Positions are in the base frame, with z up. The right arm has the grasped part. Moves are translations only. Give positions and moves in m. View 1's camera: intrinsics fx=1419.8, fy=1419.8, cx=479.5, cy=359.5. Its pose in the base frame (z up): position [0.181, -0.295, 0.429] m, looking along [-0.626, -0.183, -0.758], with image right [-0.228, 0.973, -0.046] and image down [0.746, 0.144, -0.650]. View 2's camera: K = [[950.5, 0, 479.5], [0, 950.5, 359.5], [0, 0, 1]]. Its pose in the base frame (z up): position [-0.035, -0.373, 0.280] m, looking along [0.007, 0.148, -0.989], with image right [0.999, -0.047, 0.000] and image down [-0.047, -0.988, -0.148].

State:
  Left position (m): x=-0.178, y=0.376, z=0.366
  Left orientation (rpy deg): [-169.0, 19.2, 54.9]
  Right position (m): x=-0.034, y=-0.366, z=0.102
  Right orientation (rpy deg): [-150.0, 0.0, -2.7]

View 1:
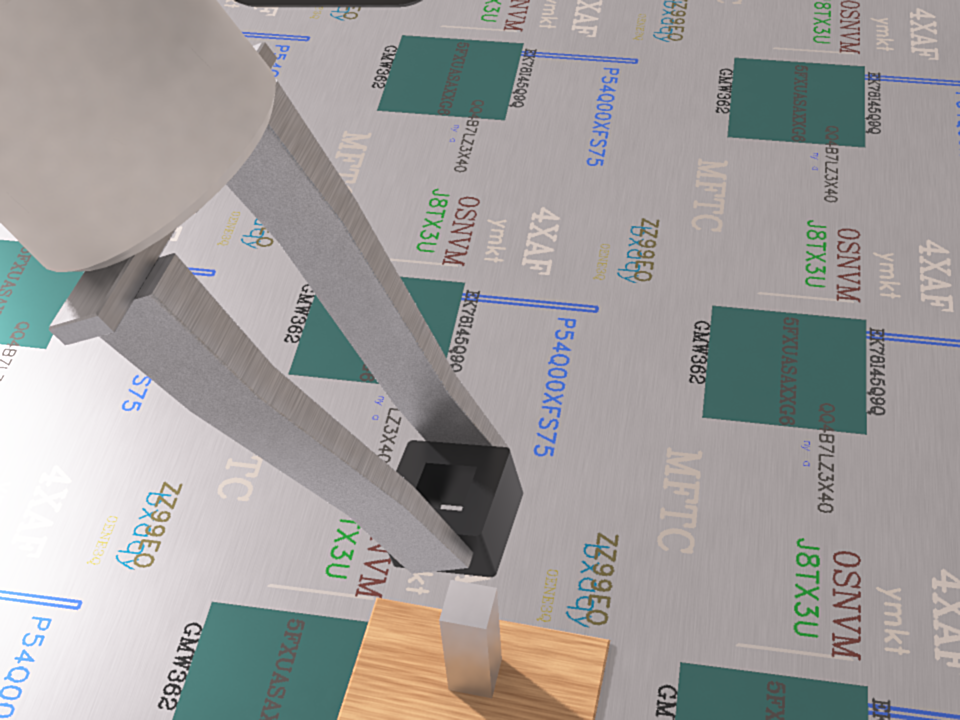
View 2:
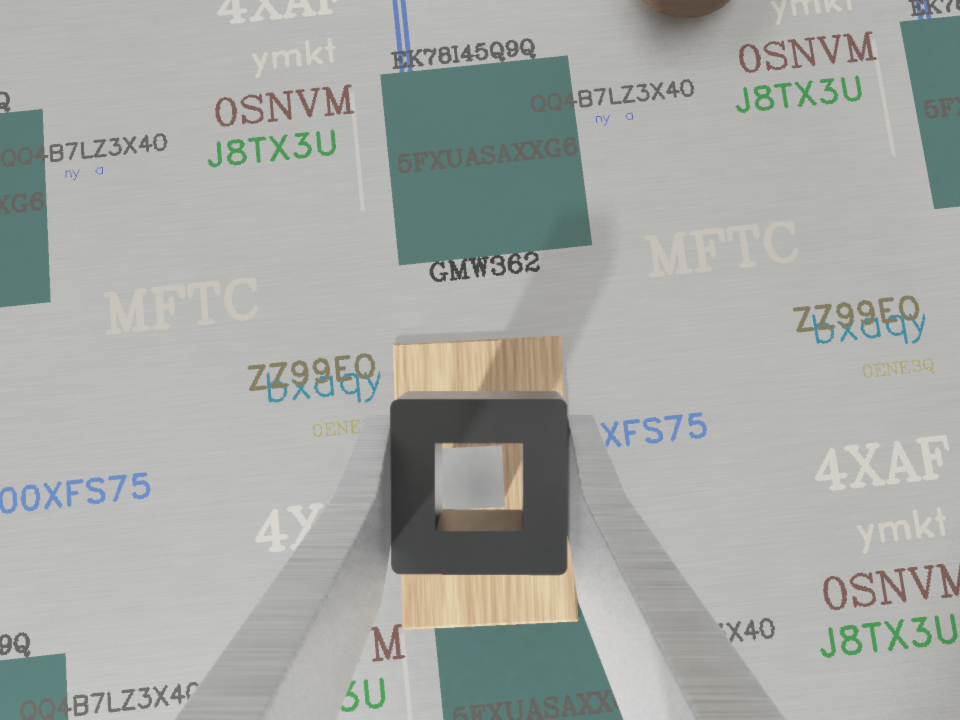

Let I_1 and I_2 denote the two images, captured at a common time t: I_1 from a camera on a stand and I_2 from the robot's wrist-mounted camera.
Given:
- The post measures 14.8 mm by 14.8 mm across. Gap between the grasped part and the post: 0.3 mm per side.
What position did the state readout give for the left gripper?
x=-0.178, y=0.376, z=0.366
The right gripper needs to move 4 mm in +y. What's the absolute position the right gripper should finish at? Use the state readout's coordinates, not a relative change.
x=-0.034, y=-0.362, z=0.102
